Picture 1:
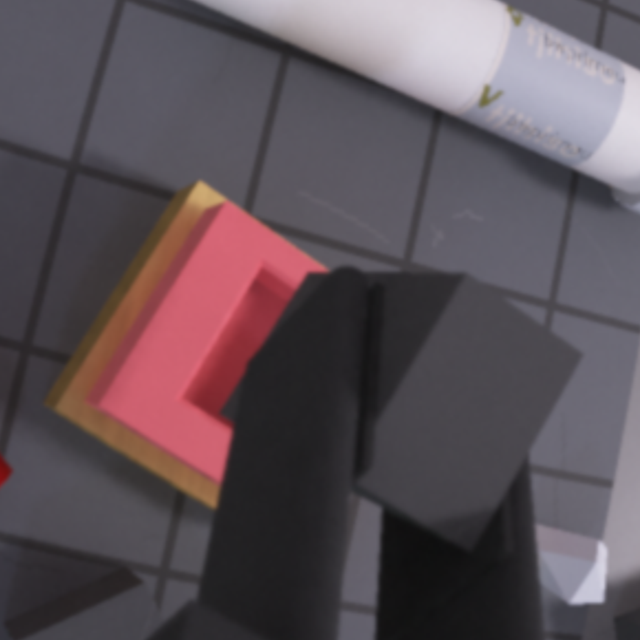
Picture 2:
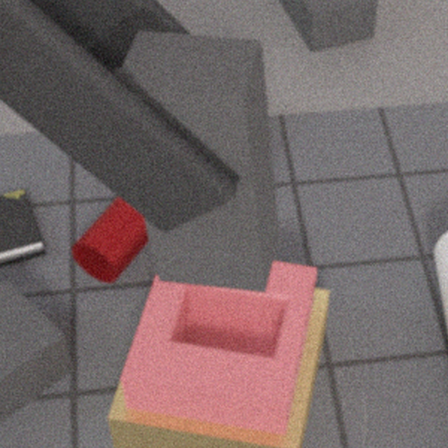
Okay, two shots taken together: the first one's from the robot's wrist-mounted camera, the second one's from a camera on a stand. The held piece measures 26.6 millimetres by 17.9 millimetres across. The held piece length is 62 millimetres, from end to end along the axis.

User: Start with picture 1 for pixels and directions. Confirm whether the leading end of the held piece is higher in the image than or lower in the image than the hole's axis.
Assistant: Lower

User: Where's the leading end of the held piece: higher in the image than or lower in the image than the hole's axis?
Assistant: Lower
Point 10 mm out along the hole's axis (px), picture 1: [285, 360]
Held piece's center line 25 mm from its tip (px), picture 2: [209, 189]
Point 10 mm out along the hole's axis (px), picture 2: [229, 295]
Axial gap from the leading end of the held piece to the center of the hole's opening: 25 mm

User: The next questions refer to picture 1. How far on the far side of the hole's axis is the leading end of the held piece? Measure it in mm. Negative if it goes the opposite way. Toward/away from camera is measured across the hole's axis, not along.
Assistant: -1
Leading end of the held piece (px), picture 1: [309, 372]
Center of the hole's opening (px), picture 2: [229, 318]
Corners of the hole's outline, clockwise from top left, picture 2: [187, 282], [287, 298], [274, 355], [170, 338]
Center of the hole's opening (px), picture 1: [266, 359]
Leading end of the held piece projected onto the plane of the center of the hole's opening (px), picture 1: [261, 369]
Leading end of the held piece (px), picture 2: [220, 259]
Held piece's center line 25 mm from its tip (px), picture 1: [361, 385]
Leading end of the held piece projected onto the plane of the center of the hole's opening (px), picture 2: [222, 317]

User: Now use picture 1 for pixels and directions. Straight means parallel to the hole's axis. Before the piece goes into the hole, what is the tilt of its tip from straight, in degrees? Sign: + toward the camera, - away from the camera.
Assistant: -3°
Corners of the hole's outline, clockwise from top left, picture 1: [263, 265], [347, 322], [270, 453], [182, 397]
